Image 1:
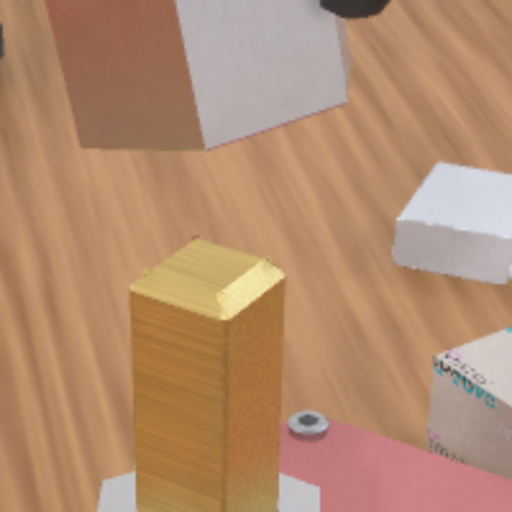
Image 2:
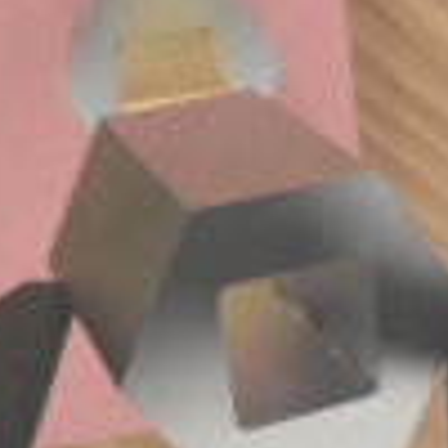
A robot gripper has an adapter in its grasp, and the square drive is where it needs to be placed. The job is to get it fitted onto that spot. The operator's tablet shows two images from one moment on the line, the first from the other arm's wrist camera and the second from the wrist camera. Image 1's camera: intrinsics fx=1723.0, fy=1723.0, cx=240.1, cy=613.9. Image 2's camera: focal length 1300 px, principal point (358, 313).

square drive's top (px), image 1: (208, 264)
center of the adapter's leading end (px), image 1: (219, 104)
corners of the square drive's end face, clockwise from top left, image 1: (139, 271), (194, 233), (275, 258), (222, 297)
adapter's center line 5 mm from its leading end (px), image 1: (209, 54)
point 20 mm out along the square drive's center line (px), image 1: (208, 83)
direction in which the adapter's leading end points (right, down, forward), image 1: [0.19, 0.83, 0.53]
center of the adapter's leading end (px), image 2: (195, 228)
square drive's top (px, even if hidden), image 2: (183, 156)
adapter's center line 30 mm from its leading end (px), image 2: (297, 337)
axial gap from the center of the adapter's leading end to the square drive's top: 17.0 mm
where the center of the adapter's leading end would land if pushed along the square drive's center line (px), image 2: (187, 175)
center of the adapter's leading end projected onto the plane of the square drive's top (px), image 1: (218, 255)
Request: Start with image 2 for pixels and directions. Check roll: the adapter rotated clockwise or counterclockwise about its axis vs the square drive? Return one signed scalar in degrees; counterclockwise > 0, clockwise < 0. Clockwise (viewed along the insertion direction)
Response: -1
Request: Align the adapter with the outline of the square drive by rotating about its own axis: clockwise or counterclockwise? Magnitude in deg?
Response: counterclockwise, 1 deg
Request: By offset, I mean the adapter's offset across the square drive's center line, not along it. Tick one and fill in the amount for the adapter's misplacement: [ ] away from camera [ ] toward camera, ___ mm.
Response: Away from camera, 2.3 mm
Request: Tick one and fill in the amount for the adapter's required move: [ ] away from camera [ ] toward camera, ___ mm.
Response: Toward camera, 2.3 mm
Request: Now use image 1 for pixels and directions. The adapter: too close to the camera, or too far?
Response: Too far
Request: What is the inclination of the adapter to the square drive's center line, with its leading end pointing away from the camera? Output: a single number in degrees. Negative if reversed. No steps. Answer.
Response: -7
